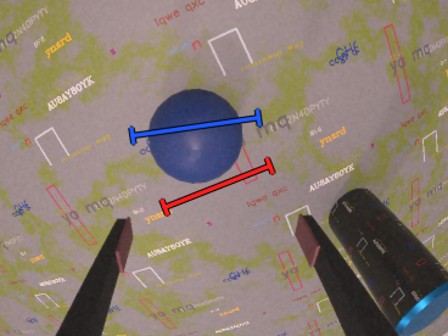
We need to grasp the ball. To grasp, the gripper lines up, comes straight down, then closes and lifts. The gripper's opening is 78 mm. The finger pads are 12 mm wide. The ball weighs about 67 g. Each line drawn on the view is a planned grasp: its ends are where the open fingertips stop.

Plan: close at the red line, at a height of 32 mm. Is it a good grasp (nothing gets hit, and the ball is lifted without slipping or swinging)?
No
